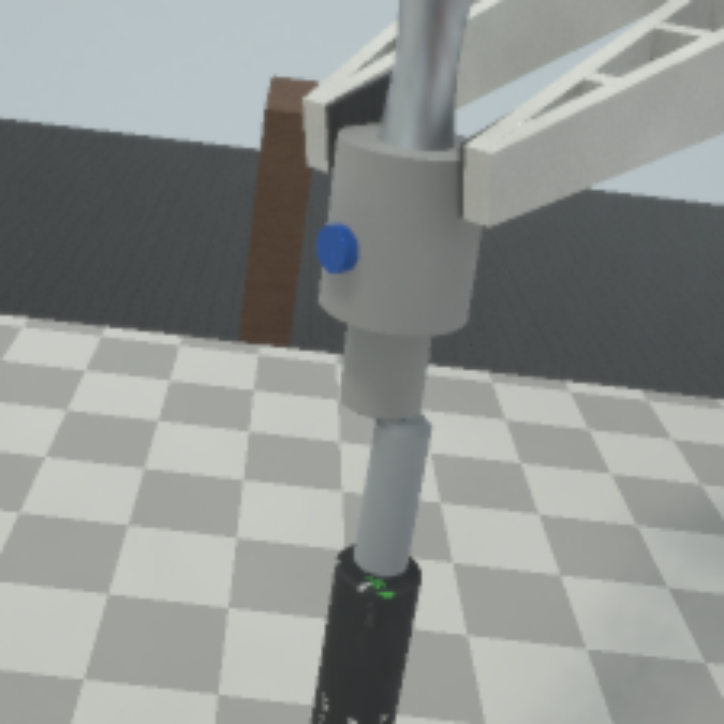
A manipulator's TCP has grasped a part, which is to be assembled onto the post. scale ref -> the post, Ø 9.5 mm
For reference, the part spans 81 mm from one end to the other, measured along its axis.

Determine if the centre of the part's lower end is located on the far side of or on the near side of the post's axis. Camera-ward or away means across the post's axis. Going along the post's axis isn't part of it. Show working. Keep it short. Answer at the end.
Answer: Bottom at (379, 401), post at (405, 416)
Gap along the axis ≈ 0.3 mm
Pushed straight on, it lands at (379, 403)
Its miss has a component of 8.2 px to the far side
Scale that way ≈ 2.7 px/mm
Offset = 8.2 / 2.7 = 3.0 mm
Answer: Far side

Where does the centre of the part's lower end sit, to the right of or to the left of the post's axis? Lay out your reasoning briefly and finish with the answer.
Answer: Bottom at (379, 401), post at (405, 416)
Gap along the axis ≈ 0.3 mm
Pushed straight on, it lands at (379, 403)
Its miss has a component of 27.3 px left
Scale that way ≈ 6.02 px/mm
Offset = 27.3 / 6.02 = 4.5 mm
Answer: Left

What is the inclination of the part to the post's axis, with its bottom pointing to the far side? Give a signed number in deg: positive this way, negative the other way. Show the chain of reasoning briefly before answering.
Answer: If it were straight, the part would be seen about 64° from end-on
It's seen about 65° from end-on
Its rear end leans 65 - 64 = 1° to the far side, so its bottom points to the near side
Answer: -1
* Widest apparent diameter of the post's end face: 42 px
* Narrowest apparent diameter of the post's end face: 19 px
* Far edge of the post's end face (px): (406, 407)
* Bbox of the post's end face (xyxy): [384, 406, 425, 427]
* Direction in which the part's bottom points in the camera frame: [-0.10, 0.95, 0.31]
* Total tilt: 2 degrees
